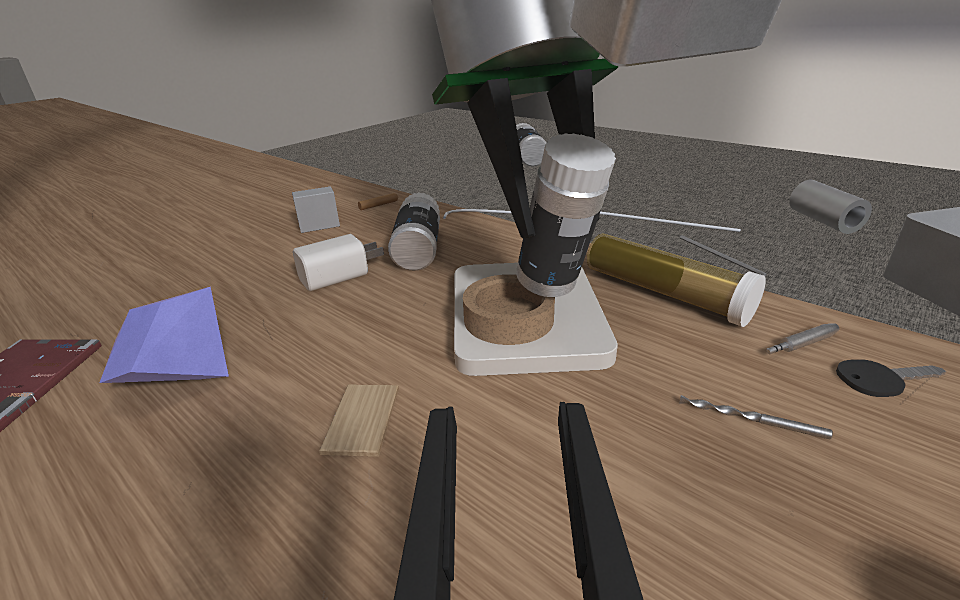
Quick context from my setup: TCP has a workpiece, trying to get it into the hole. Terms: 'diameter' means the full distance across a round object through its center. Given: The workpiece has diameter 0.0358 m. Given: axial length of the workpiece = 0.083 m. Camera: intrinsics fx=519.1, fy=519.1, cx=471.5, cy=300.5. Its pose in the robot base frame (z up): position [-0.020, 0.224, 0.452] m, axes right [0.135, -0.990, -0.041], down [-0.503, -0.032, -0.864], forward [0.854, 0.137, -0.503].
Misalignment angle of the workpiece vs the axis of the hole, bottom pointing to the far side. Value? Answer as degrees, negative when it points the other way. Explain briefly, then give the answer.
If it were straight, the workpiece would be seen about 62° from end-on
It's seen about 48° from end-on
Its rear end leans 62 - 48 = 14° to the near side, so its bottom points to the far side
=> 14

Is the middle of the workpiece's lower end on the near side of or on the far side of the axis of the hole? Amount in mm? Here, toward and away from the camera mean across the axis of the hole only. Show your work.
Bottom at (545, 277), hole at (508, 295)
Gap along the axis ≈ 6.2 mm
Pushed straight in, it lands at (545, 287)
Its miss has a component of 8.9 px to the far side
Scale that way ≈ 0.83 px/mm
Offset = 8.9 / 0.83 = 10.7 mm
=> 10.7 mm to the far side

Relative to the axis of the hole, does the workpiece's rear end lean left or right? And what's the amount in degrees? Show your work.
Bottom at (545, 277)
50 mm back along its center line: (564, 208)
If it were straight, that would be at (548, 196)
The difference has a component of 15.4 px right
At about 1.9 px/mm, that's 15.4 / 1.9 = 8.1 mm
Its rear end leans asin(8.1 / 50) = 9° that way, so its bottom points left
=> 9° right

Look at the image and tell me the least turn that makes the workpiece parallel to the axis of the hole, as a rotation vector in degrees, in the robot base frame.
[-10, 15, 0]

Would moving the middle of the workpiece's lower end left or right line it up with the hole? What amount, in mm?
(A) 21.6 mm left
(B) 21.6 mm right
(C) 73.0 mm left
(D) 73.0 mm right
A

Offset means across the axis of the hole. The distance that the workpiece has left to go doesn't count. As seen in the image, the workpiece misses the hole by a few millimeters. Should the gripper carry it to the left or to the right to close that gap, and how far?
To the left, 21.6 mm

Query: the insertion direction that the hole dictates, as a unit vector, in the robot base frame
[0.00, 0.00, -1.00]

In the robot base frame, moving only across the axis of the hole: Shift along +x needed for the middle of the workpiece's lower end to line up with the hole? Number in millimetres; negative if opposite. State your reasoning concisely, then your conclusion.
Move right ≈ -21.6 mm, along [0.04, -1.00, 0.00]
Move to the far side ≈ -10.8 mm, along [1.00, 0.04, 0.00]
x: -21.6 × 0.04 + -10.8 × 1.0 = -11.7 mm
=> -11.7

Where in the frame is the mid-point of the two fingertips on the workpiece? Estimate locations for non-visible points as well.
(561, 229)

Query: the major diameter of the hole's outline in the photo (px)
66

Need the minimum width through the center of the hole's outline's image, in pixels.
33

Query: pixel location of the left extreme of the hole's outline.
(475, 295)

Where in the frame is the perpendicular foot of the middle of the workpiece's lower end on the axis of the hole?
(508, 286)
